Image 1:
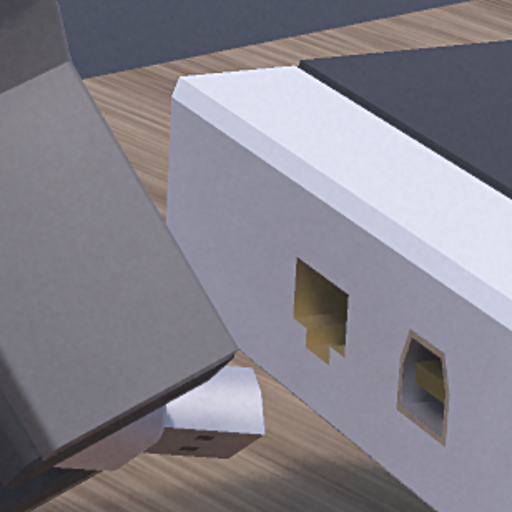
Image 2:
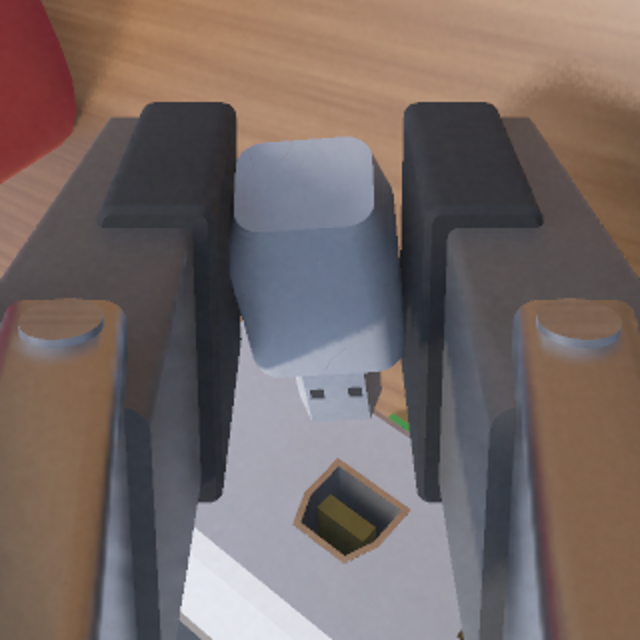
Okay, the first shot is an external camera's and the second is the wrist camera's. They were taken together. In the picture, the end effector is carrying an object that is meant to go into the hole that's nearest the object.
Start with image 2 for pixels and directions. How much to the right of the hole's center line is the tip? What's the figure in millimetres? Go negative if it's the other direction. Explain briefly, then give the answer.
Tip at (340, 387), hole at (346, 513)
Gap along the axis ≈ 20.6 mm
Pushed straight in, it lands at (340, 509)
Its miss has a component of 6.2 px to the left
Scale that way ≈ 9.23 px/mm
Offset = 6.2 / 9.23 = 0.7 mm
So: -0.7
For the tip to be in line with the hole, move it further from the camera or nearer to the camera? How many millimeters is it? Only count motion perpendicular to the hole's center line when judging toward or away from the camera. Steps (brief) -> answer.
Image 2: tip at (340, 387), hole at (346, 513)
Image 1: tip at (245, 412), hole at (424, 384)
Let g be the gap along the axis, d the offset away from image 2's camera, and s the offset to the right in image 2
s ≈ -0.7 mm
In image 2 it looks 11.6 mm out along the axis: 0.55 g + 0.84 d = 11.6
In image 1 it looks 17.9 mm out along the axis: 0.88 g - 0.11 d + 0.46 s = 17.9
Solving: g = 20.7 mm, d = 0.2 mm
So: Nearer, 0.2 mm
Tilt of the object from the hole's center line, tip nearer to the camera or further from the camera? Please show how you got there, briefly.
Tip at (340, 387)
30 mm back along its center line: (307, 204)
If it were straight, that would be at (341, 154)
The difference has a component of 43.8 px nearer to the camera
At about 8.21 px/mm, that's 43.8 / 8.21 = 5.3 mm
Its rear end leans asin(5.3 / 30) = 10° that way, so its tip points further from the camera
So: Further
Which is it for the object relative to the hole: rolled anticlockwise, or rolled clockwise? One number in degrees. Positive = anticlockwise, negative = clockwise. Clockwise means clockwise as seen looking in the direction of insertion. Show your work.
Across its tip, its midline runs from (300, 389) to (381, 385)
Matched to the hole, that would run from (309, 365) to (372, 409)
So it's rolled about 40° anticlockwise
So: 40
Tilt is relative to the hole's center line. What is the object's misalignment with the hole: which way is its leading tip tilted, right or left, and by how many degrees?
Right, 5 degrees
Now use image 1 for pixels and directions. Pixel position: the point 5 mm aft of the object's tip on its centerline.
(200, 408)
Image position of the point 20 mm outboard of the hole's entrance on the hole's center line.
(247, 409)
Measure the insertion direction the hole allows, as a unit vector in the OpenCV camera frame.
[0.92, -0.11, 0.38]
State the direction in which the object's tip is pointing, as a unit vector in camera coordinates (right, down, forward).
[0.91, 0.09, 0.41]
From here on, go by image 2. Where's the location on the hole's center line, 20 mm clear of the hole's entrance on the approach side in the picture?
(347, 394)
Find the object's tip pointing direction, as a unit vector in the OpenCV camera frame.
[0.10, 0.68, 0.73]
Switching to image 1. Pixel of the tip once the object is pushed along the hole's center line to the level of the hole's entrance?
(427, 386)
